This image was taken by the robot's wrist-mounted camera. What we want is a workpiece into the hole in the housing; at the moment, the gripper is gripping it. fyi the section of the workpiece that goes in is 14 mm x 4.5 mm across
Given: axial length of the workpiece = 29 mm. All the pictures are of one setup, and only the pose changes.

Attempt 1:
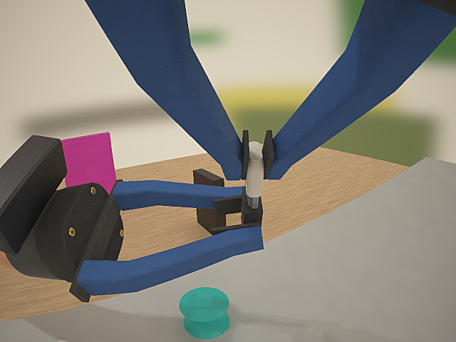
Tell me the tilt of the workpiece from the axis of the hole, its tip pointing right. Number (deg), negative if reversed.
0
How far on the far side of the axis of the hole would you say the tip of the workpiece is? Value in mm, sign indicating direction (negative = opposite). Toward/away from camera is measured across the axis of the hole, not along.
0.0
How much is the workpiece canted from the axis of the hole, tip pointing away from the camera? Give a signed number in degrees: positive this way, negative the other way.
0
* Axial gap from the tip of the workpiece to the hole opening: 0.1 mm

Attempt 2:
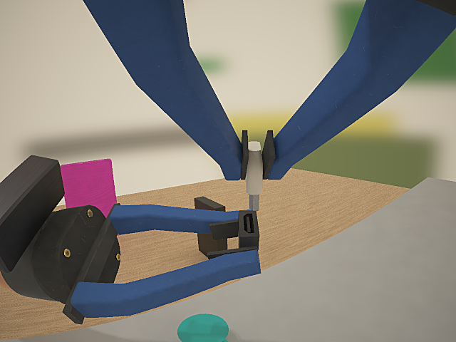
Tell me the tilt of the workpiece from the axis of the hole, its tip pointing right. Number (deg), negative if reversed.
1
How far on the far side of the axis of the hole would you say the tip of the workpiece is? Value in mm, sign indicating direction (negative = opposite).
4.2
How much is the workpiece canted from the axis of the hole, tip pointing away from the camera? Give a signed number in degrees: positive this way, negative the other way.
-8
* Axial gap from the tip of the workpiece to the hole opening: 9.0 mm
